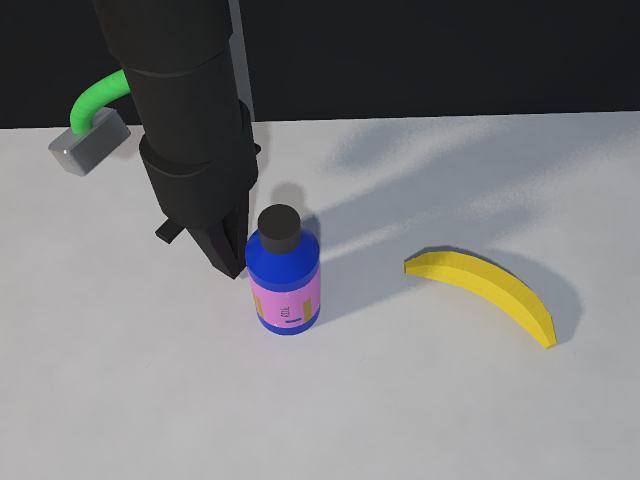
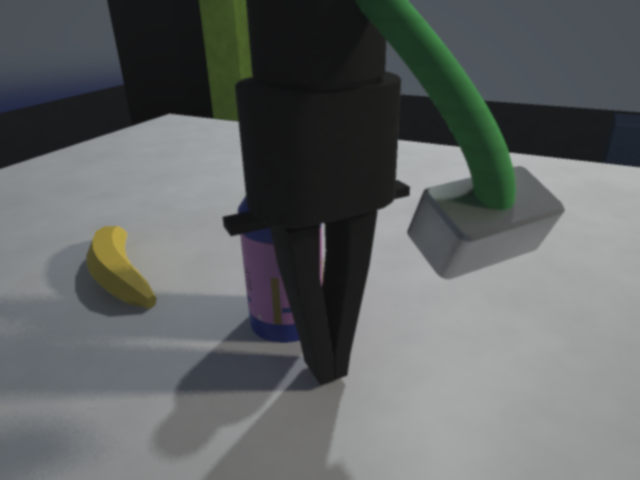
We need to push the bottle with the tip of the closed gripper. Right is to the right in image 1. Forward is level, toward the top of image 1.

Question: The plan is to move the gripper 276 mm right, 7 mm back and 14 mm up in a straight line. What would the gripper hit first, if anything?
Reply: The bottle
